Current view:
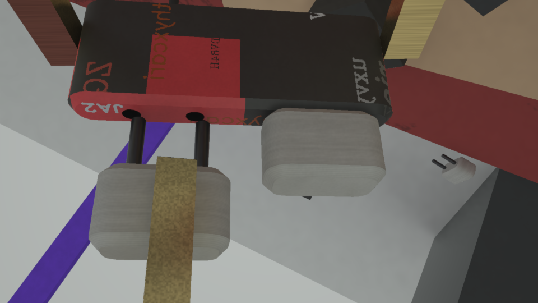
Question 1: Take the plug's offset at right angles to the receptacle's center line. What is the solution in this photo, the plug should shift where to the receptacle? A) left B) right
A

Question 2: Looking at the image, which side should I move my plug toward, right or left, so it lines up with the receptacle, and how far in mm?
Left, 2.4 mm

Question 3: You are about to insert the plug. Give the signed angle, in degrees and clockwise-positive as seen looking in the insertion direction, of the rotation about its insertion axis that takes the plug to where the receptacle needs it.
-2°

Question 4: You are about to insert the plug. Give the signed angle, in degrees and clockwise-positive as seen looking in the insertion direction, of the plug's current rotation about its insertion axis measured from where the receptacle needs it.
+2°

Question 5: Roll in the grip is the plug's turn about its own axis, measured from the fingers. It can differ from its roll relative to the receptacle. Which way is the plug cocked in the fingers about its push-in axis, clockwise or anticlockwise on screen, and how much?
anticlockwise, 6°

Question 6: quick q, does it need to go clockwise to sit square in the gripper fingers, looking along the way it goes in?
yes
